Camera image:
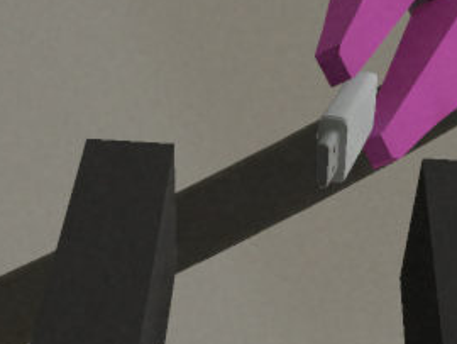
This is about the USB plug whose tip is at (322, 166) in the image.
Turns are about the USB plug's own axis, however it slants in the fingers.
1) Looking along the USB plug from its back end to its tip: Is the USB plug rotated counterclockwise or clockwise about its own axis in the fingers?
Counterclockwise

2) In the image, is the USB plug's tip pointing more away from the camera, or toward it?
Toward
